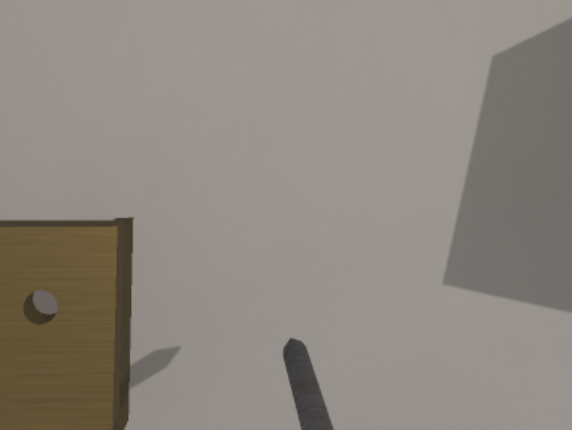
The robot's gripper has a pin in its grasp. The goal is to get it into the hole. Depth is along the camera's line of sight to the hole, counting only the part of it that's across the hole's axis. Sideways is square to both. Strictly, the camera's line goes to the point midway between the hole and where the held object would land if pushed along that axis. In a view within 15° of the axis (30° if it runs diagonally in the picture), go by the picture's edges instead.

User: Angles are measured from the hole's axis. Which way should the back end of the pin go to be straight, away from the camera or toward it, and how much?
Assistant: Away from the camera, 3 degrees.
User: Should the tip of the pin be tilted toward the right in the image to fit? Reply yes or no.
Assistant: yes
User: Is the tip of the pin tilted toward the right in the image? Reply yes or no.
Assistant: no
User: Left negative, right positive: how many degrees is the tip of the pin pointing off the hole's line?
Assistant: -6°
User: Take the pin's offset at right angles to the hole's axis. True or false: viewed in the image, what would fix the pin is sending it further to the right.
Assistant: False
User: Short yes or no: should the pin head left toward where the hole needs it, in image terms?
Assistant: Yes
